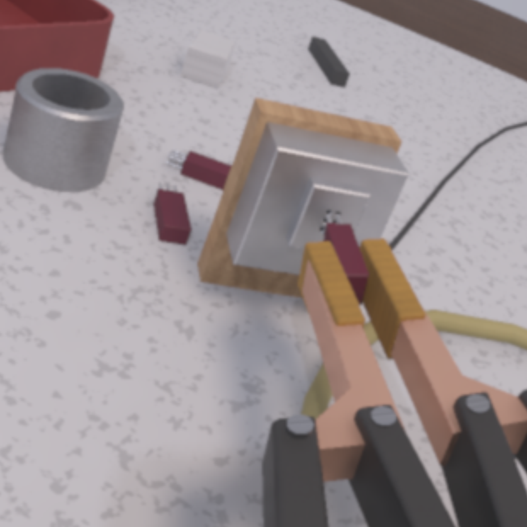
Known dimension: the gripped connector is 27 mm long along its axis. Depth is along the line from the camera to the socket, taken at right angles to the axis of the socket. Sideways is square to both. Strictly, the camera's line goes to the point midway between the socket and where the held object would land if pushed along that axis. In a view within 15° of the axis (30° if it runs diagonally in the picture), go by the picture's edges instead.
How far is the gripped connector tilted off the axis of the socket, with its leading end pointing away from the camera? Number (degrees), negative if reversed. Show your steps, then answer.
If it were straight, the gripped connector would be seen about 37° from end-on
It's seen about 35° from end-on
Its tail end leans 37 - 35 = 2° nearer to the camera, so its leading end points further from the camera
Answer: 2

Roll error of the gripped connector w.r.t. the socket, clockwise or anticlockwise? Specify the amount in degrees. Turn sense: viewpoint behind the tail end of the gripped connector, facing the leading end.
Anticlockwise, 12°

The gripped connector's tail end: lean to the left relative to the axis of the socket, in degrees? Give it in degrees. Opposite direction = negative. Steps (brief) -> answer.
Leading end at (331, 224)
20 mm back along its center line: (346, 271)
If it were straight, that would be at (351, 272)
The difference has a component of 4.6 px to the left
At about 4.4 px/mm, that's 4.6 / 4.4 = 1.0 mm
Its tail end leans asin(1.0 / 20) = 3° that way, so its leading end points to the right
Answer: 3

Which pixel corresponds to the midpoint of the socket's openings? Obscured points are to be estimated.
(329, 221)

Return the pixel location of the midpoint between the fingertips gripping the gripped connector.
(341, 261)

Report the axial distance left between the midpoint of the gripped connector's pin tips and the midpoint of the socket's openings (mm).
1.4 mm

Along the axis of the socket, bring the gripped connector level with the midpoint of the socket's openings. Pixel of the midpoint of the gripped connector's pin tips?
(330, 221)
